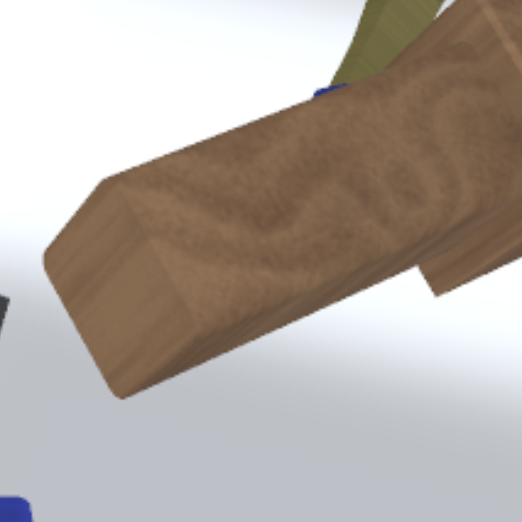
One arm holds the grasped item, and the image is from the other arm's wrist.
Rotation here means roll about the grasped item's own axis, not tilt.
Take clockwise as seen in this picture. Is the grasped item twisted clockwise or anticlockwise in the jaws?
anticlockwise

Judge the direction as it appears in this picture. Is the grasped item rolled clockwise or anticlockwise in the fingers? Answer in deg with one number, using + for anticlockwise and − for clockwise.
26
